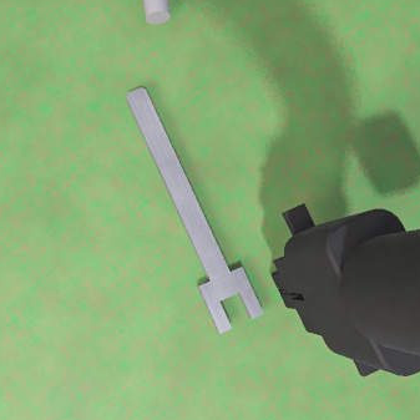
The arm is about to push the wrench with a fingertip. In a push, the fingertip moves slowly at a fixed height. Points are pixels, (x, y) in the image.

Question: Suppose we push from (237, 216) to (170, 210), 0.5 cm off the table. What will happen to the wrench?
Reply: It slides along with almost no turn.
